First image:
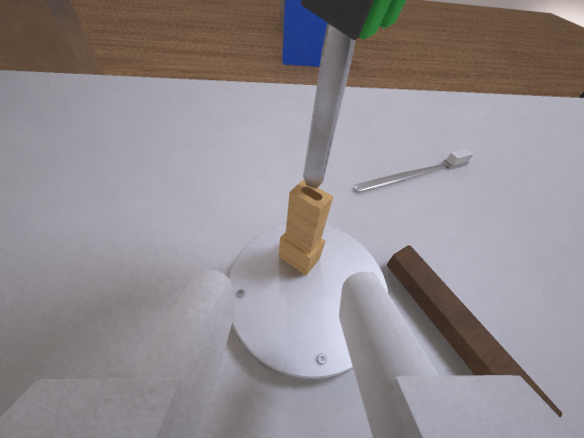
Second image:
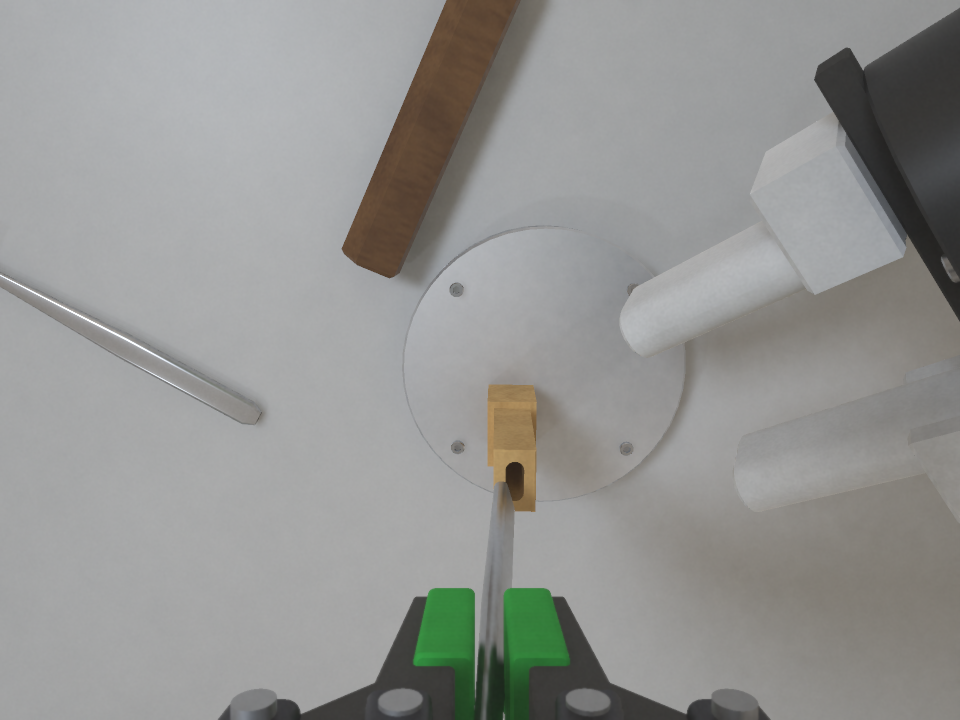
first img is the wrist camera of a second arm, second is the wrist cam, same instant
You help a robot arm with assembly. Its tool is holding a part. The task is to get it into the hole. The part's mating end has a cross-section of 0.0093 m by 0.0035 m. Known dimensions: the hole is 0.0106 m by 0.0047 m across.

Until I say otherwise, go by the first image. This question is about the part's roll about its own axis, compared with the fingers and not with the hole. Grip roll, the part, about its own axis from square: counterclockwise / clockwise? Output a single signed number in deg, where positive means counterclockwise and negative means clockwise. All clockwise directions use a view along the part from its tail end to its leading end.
+16

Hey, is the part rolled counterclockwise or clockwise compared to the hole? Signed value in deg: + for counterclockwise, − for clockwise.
+16

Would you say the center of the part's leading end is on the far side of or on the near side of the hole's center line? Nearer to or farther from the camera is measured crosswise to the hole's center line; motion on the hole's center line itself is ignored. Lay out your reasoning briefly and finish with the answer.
The first image: leading end at (311, 185), hole at (311, 193)
The second image: leading end at (504, 491), hole at (514, 481)
Let g be the gap along the axis, d the offset away from the first image's camera, and s the offset to the right in the first image
s ≈ -0.6 mm
In the first image it looks 3.5 mm out along the axis: 0.71 g + 0.7 d = 3.5
In the second image it looks -2.6 mm across the axis (right is positive): -0.92 d - 0.39 s = -2.6
Solving: g = 1.9 mm, d = 3.1 mm
So: Far side

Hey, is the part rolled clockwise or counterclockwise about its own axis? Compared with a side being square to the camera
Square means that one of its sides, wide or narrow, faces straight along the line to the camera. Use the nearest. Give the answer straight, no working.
Clockwise

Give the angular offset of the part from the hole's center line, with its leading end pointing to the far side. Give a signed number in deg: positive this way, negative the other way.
-2

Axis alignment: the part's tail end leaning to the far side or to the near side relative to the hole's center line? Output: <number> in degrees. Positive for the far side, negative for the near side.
+2

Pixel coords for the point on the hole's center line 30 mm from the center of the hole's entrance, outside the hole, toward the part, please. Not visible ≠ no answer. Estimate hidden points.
(323, 134)

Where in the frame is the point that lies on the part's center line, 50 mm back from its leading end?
(335, 61)

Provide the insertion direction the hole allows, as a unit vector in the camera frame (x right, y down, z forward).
[-0.09, 0.62, 0.78]

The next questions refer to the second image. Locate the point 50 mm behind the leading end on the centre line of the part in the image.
(496, 611)

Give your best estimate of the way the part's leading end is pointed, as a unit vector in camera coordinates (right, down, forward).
[0.07, -0.23, 0.97]

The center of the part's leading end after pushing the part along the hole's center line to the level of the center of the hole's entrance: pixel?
(504, 488)

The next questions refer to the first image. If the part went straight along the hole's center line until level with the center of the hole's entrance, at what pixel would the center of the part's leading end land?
(311, 188)
